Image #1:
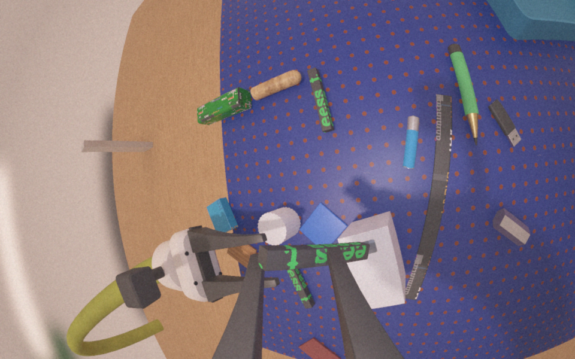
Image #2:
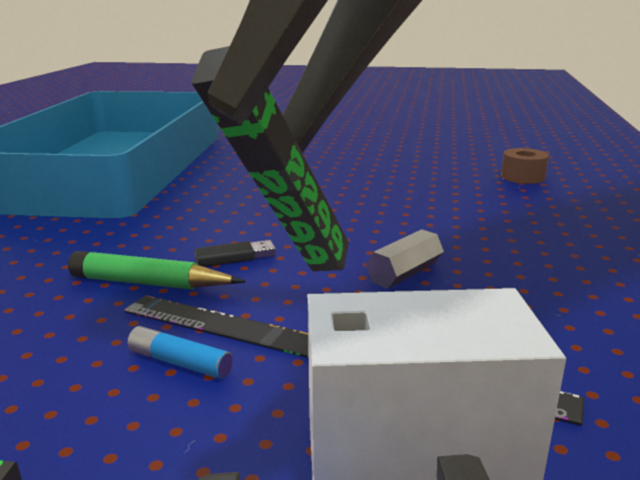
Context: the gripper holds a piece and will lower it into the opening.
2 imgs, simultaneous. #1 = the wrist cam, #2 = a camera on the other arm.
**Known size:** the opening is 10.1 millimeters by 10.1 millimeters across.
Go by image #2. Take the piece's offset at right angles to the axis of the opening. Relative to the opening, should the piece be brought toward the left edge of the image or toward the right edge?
It should be brought toward the right edge.
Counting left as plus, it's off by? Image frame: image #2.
5.9 mm
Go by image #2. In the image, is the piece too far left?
Yes
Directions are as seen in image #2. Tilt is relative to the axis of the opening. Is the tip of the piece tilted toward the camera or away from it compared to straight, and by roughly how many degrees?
Away from the camera, 29°
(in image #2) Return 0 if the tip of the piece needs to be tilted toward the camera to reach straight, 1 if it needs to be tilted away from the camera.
0
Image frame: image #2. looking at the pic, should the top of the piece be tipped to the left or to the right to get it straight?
right
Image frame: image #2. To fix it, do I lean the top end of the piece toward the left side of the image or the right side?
Right side
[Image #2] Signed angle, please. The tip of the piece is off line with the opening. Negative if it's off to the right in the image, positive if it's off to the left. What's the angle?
-18°
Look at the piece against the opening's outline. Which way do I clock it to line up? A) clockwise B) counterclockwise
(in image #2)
B
